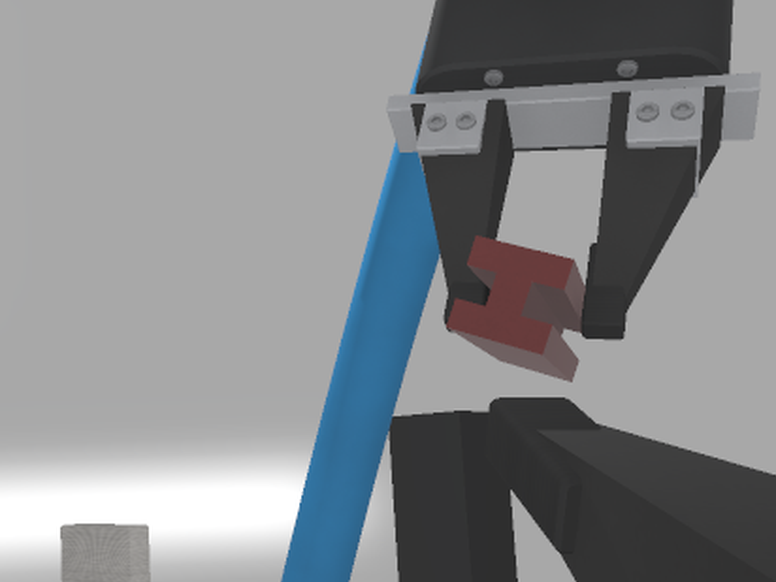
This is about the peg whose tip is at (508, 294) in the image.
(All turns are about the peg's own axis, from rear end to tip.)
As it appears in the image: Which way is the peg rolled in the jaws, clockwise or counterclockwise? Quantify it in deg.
clockwise, 13 degrees
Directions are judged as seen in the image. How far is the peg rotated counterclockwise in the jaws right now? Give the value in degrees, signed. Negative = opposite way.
-13
